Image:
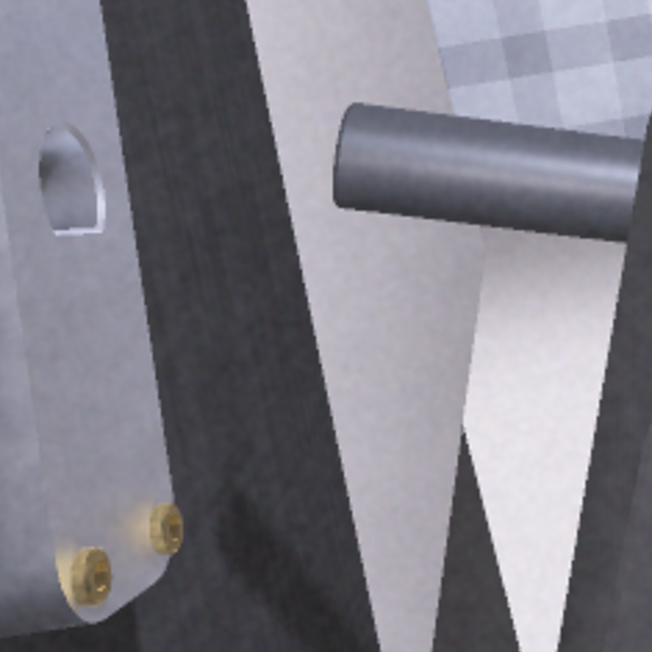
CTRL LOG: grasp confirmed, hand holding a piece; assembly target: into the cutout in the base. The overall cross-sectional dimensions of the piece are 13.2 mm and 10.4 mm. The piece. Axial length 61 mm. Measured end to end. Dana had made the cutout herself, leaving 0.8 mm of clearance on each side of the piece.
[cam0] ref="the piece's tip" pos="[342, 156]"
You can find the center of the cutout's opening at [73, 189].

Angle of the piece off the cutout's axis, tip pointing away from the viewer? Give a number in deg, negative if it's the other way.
-5
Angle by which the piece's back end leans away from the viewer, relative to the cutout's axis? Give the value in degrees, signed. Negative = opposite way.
5
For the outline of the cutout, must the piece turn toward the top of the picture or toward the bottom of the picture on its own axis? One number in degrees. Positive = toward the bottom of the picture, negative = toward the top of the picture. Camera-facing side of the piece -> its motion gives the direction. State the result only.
-34
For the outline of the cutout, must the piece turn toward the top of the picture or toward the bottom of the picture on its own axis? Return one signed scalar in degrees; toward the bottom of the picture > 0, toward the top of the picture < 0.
-34
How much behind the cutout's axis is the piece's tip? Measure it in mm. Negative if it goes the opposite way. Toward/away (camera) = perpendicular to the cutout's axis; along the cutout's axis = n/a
5
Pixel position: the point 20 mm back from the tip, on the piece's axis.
[509, 177]
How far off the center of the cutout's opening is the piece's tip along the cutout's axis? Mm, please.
30 mm
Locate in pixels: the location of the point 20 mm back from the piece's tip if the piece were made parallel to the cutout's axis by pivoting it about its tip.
[507, 130]
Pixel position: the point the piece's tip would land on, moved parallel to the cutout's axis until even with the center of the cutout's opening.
[92, 196]
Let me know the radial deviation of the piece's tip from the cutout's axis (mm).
5
